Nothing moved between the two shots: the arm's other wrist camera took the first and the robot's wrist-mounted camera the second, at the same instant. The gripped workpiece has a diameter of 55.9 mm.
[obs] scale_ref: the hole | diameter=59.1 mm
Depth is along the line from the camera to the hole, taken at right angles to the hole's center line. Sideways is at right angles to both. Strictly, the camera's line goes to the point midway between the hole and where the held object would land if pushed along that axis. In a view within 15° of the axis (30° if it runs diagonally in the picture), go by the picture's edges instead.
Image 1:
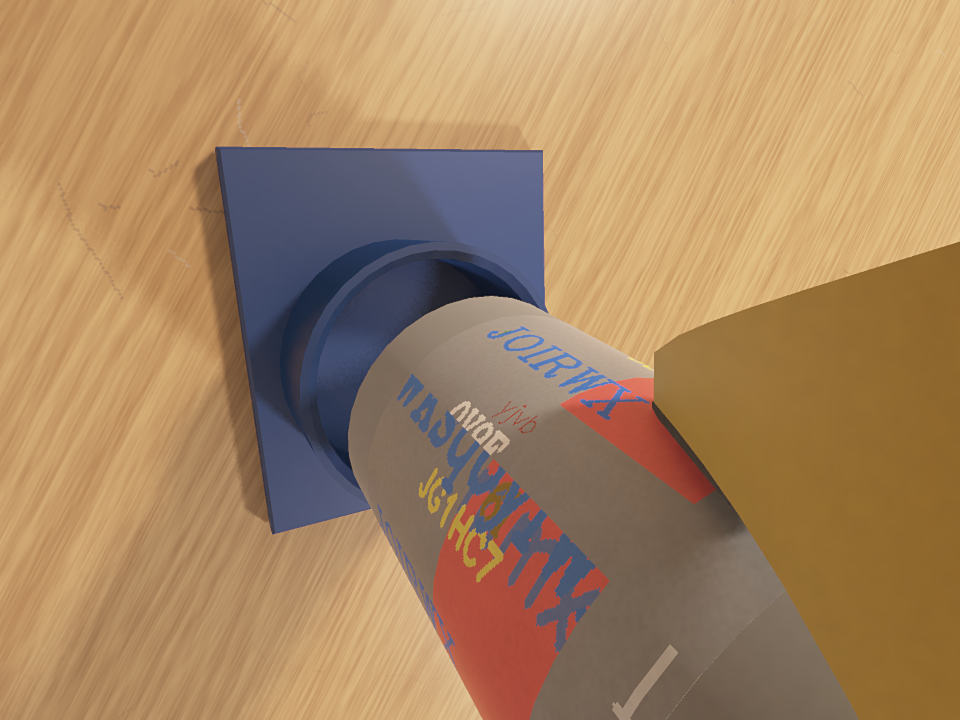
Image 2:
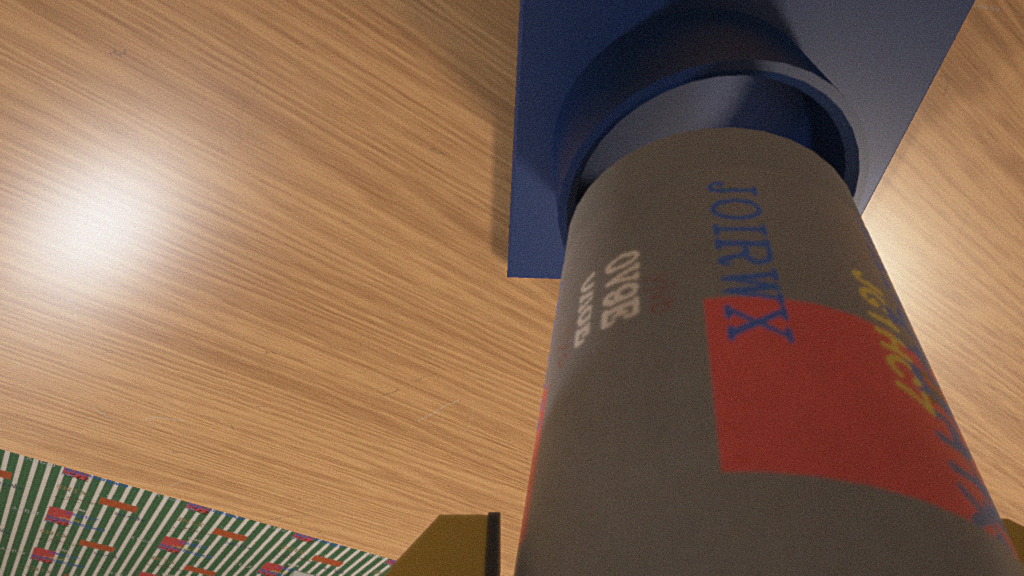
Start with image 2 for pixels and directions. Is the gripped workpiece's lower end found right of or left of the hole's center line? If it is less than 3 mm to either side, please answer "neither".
Left
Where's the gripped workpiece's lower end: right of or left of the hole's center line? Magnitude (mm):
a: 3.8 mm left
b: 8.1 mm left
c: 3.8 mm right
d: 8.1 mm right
a
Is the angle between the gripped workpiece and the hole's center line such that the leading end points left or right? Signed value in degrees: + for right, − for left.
8.0
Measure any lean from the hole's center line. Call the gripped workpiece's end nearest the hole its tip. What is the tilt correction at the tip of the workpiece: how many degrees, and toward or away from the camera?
4.7° toward the camera
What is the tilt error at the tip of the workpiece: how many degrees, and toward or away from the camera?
4.7° away from the camera
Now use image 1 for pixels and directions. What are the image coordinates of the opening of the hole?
(443, 383)
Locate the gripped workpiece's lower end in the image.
(470, 416)
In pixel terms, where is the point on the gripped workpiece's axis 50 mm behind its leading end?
(614, 559)
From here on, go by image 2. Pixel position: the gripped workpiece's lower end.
(703, 248)
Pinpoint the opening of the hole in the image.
(708, 208)
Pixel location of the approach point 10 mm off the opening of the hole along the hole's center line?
(719, 235)
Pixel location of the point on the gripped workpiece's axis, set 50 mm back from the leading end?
(728, 459)
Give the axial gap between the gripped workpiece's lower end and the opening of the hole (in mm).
14.1 mm
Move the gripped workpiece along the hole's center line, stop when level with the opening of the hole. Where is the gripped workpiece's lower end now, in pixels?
(688, 209)
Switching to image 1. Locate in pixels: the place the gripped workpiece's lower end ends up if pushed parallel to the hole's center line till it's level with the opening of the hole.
(445, 399)
